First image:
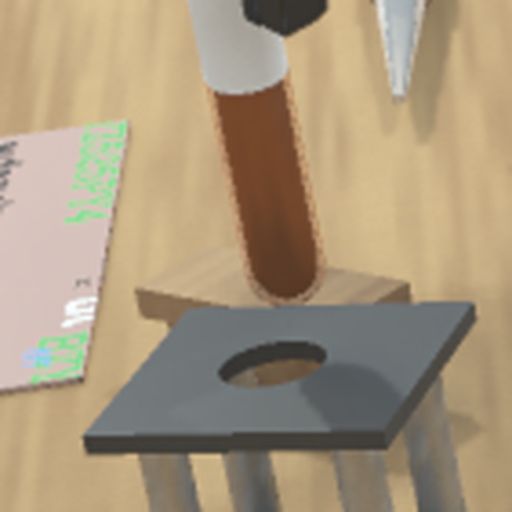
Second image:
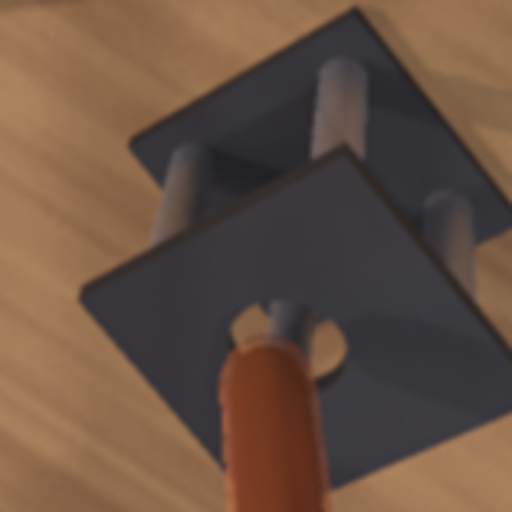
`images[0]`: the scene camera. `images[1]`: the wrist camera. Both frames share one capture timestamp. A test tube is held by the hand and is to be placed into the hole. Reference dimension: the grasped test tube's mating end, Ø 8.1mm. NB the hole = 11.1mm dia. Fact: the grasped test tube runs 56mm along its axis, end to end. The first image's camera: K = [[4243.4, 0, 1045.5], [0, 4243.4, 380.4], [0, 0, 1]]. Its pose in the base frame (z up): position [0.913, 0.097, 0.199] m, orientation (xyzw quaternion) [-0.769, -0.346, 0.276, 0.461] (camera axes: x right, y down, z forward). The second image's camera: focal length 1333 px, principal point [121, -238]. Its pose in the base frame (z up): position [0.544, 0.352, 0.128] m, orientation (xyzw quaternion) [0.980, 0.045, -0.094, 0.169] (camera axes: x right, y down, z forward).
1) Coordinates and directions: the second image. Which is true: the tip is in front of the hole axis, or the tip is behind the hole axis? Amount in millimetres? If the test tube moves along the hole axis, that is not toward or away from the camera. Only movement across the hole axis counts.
4 mm in front
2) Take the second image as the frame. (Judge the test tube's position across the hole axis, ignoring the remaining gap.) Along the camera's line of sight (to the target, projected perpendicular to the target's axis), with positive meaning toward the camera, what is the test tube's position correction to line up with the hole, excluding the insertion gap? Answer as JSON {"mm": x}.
{"mm": -4}
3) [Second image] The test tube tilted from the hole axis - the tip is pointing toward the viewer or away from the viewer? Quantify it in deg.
4.9° toward
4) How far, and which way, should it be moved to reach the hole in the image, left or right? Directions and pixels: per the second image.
2 mm right
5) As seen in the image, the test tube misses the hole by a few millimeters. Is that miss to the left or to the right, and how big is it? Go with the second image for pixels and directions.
To the left, 2 mm
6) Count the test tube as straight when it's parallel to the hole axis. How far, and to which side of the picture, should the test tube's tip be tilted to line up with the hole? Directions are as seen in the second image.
10.6° to the right
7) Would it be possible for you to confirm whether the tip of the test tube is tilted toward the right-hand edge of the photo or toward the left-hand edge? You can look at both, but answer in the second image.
It is tilted toward the left-hand edge.
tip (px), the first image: [291, 299]
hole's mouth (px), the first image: [272, 364]
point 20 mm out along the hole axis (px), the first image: [236, 182]
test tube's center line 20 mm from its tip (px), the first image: [258, 134]
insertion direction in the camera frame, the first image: [0.11, 0.90, 0.42]
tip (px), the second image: [264, 348]
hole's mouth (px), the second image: [287, 349]
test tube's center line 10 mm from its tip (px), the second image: [274, 447]
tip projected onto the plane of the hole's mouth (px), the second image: [270, 307]
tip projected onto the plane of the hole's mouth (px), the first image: [300, 344]
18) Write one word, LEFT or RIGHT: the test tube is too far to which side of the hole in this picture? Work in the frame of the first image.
RIGHT
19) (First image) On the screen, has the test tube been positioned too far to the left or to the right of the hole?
It has been positioned too far to the right.
